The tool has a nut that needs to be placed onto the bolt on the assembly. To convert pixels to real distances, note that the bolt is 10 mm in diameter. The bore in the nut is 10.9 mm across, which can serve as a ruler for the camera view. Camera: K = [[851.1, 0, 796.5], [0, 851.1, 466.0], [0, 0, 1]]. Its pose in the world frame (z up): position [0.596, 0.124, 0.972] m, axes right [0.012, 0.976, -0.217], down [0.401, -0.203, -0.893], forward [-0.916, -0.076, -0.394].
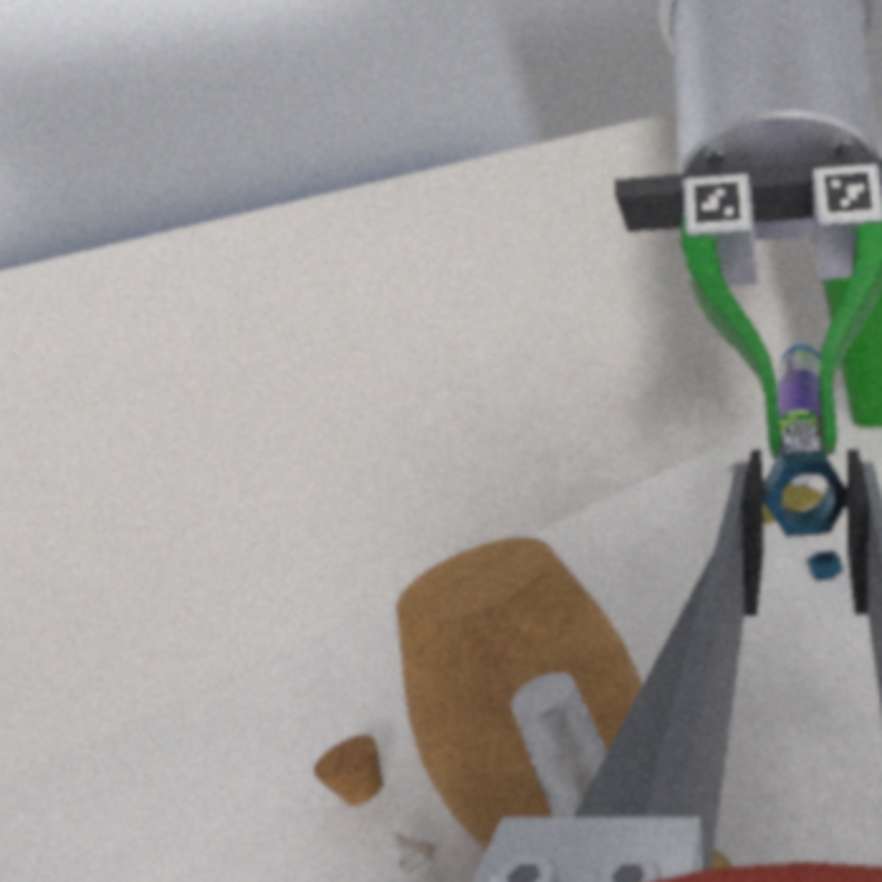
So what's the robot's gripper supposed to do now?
Swing the nut's rear end 10.2 degrees left, pivoting on its leading end. Shift the nut 2 mm away from the camera. Then push it straight on.

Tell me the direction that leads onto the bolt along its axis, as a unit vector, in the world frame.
[-1.00, 0.00, -0.09]

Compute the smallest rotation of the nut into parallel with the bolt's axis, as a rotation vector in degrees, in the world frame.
[1, -1, -10]

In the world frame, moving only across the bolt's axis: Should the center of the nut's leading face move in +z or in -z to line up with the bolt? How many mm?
2 mm -z

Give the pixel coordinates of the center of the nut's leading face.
(800, 486)

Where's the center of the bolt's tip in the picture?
(799, 466)

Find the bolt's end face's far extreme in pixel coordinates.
(799, 485)

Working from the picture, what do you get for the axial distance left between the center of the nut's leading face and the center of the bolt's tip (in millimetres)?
20

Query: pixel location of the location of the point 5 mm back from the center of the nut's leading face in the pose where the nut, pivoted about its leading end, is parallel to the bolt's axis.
(800, 494)

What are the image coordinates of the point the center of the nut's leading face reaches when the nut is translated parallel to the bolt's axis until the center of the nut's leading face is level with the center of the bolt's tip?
(801, 456)
